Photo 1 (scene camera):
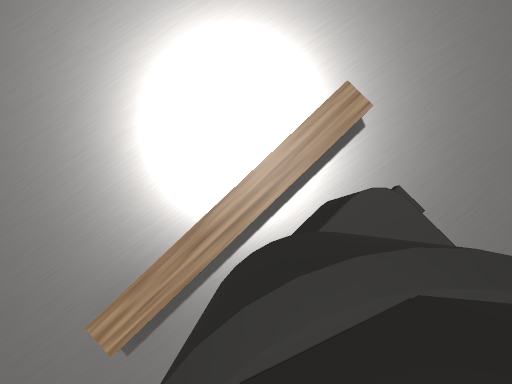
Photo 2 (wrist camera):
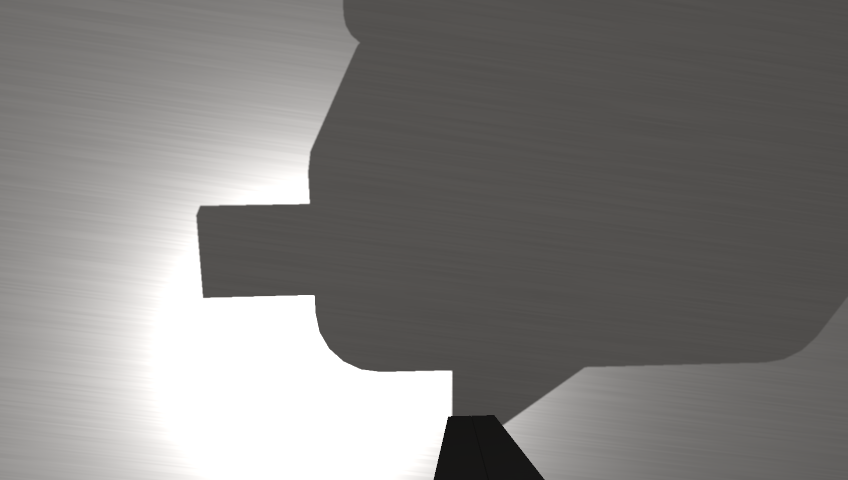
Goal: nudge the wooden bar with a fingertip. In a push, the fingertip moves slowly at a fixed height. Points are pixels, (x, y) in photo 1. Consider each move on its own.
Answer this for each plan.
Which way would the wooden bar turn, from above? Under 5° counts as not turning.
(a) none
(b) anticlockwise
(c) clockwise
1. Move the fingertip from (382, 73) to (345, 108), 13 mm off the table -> a
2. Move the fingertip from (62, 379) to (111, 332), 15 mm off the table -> a
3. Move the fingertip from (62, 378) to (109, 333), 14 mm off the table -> a
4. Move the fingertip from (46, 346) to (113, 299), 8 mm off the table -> a
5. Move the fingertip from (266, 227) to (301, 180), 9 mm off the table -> a
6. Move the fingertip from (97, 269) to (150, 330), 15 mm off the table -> b
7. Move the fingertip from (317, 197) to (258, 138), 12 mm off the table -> b
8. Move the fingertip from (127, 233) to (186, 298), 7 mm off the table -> b
